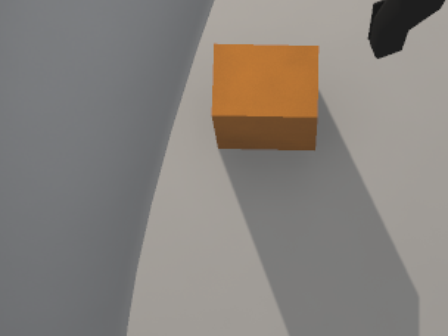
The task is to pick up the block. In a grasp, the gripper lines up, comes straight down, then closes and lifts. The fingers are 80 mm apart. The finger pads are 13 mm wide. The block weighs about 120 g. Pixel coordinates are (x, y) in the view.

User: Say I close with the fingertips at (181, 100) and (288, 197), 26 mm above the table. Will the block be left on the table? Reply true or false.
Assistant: true
